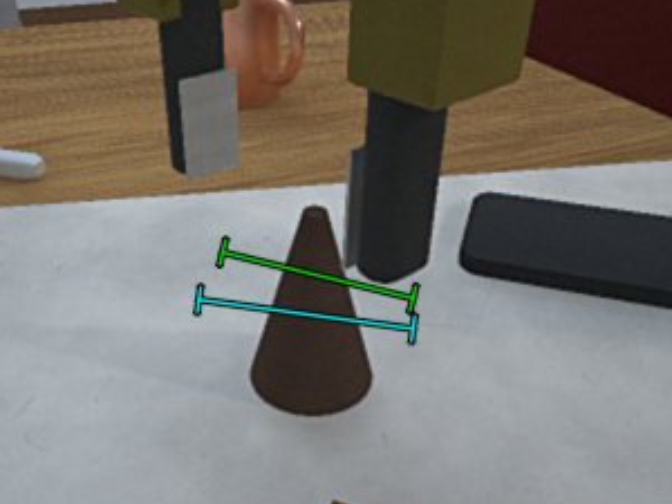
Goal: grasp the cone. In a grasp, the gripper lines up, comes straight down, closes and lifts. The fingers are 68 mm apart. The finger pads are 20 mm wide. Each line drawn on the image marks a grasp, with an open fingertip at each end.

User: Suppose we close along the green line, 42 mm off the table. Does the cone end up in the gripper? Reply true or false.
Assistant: true
